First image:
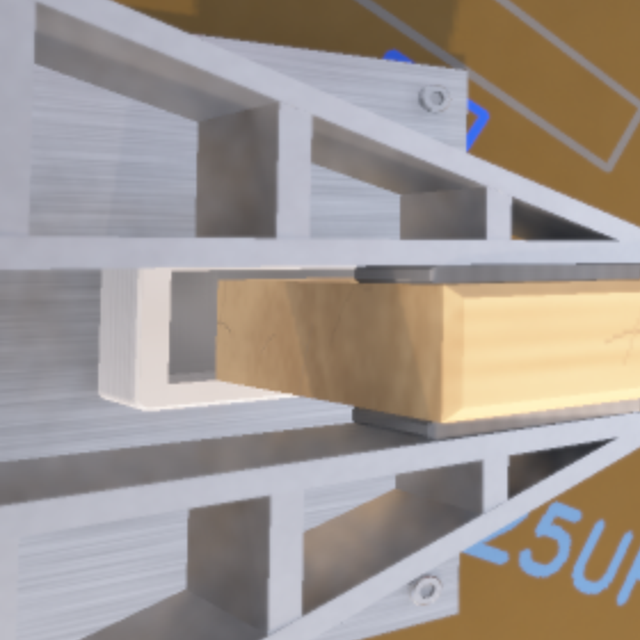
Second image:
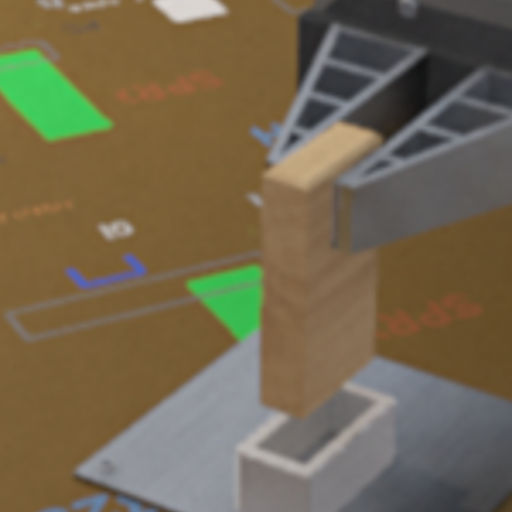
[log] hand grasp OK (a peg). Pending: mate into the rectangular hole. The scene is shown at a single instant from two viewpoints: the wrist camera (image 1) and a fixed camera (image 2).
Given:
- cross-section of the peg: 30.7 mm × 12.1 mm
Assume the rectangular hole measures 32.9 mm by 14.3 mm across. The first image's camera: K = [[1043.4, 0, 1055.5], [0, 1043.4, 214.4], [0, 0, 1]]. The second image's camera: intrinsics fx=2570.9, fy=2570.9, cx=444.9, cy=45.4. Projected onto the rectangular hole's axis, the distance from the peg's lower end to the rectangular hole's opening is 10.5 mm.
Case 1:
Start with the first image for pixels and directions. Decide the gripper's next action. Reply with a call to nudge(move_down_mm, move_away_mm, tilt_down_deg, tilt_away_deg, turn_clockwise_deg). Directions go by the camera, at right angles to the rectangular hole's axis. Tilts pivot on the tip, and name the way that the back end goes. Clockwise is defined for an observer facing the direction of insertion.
nudge(0.1, -0.5, 0, 0, 0)

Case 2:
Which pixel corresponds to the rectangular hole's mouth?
(320, 320)

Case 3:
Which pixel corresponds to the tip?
(356, 322)

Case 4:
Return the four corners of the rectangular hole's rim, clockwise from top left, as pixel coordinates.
(171, 270), (446, 267), (445, 361), (167, 384)

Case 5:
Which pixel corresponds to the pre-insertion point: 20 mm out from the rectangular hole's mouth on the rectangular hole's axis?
(382, 326)

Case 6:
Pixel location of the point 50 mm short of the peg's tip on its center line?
(554, 337)

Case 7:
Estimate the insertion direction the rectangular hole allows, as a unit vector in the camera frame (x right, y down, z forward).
[-0.81, 0.02, 0.59]

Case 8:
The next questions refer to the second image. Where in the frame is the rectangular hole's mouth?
(317, 423)

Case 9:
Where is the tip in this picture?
(317, 386)

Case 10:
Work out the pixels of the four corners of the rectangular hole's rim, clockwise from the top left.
(252, 447), (328, 383), (379, 400), (305, 465)

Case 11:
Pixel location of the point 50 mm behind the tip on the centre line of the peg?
(321, 195)

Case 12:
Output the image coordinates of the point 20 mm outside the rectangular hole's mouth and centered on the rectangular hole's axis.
(318, 349)

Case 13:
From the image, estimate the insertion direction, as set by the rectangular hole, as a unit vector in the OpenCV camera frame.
[-0.04, 0.91, 0.41]

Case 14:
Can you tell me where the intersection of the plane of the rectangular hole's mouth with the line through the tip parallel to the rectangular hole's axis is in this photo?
(316, 424)

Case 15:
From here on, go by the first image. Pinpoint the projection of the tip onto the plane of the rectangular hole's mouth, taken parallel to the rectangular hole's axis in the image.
(324, 319)
